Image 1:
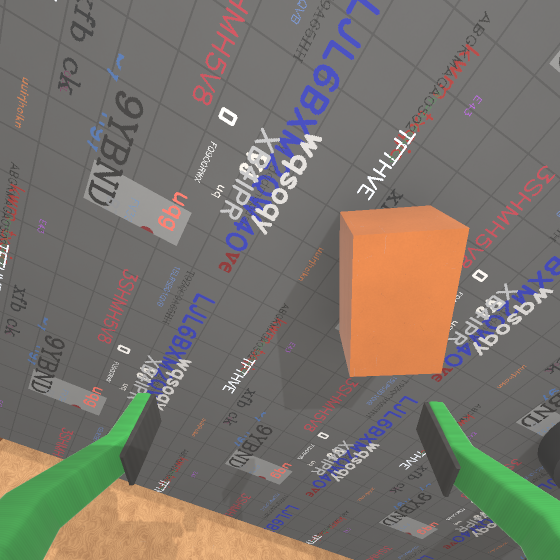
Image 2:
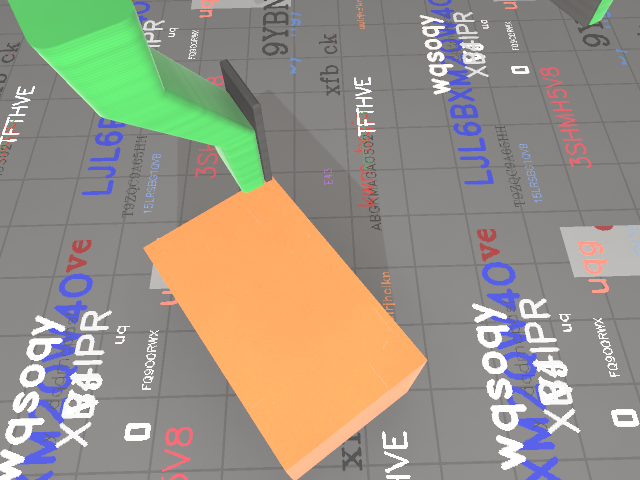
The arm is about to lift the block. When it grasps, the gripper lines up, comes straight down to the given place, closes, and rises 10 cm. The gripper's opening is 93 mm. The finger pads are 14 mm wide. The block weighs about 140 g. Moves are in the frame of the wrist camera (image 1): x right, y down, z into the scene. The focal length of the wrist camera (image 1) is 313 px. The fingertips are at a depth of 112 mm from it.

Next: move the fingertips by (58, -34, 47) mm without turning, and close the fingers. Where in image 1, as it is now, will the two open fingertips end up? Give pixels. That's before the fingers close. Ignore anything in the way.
(307, 303) and (491, 308)

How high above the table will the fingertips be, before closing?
30 mm

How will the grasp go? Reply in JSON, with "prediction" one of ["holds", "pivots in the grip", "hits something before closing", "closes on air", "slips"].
{"prediction": "holds"}

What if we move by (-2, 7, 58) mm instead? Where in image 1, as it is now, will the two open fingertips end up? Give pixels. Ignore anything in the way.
(196, 376) and (368, 381)

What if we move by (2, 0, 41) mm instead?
(195, 373) and (385, 378)
